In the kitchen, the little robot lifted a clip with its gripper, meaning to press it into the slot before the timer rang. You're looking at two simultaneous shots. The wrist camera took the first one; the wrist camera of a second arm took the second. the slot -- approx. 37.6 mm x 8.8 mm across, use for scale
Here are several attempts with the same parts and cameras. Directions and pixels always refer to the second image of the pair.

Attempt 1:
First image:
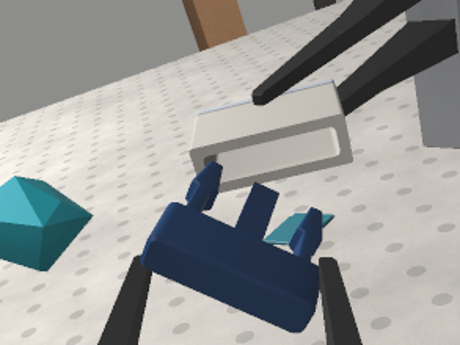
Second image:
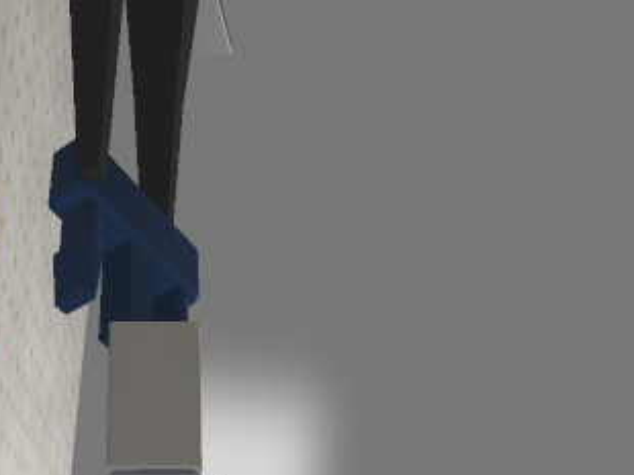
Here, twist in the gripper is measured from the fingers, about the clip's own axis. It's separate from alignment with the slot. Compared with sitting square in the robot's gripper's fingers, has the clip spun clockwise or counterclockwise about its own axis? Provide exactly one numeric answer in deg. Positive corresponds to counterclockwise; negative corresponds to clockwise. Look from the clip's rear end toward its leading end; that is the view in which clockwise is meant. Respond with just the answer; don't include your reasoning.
-21

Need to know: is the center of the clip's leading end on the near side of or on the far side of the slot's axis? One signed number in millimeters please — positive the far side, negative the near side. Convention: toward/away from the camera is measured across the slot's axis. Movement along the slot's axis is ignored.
4.6

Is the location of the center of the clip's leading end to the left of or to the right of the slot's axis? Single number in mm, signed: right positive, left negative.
-6.1
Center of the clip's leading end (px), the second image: [125, 344]

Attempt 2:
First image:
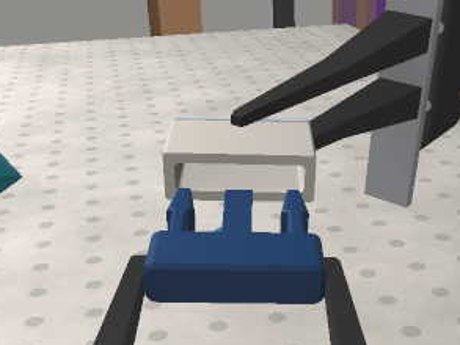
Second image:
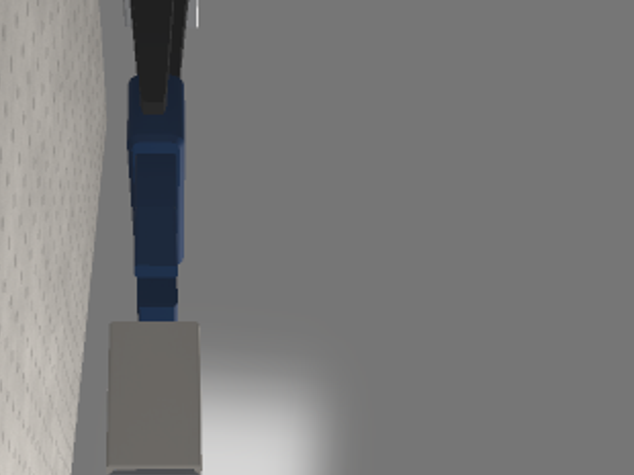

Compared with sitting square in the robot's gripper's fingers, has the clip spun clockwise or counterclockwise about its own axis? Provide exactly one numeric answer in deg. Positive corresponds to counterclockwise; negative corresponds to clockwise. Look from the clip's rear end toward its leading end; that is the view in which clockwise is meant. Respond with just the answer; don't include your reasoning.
0

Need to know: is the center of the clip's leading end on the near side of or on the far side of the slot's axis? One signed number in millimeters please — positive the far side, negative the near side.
0.0

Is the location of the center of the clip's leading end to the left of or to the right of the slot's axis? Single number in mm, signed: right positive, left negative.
0.0
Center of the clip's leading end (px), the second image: [157, 315]

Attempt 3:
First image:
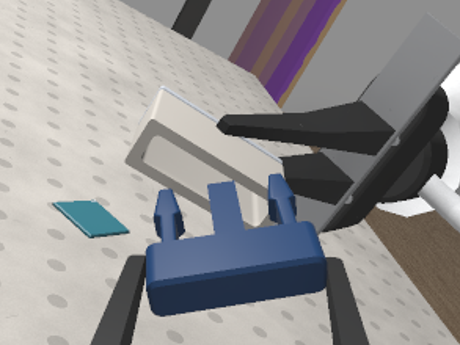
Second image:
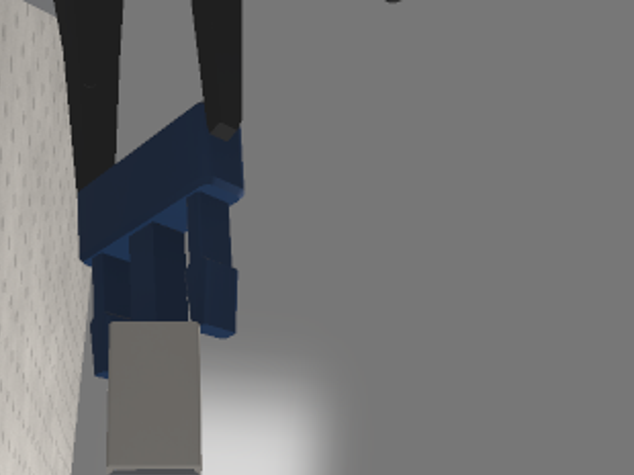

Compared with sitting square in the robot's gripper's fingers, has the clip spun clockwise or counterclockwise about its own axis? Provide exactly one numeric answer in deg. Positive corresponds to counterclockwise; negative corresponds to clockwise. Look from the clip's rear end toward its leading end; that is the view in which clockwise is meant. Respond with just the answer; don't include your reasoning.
6

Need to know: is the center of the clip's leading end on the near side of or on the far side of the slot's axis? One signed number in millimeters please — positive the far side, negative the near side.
-4.0

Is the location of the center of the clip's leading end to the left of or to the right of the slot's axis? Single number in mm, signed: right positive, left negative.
0.7
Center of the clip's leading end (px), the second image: [161, 356]
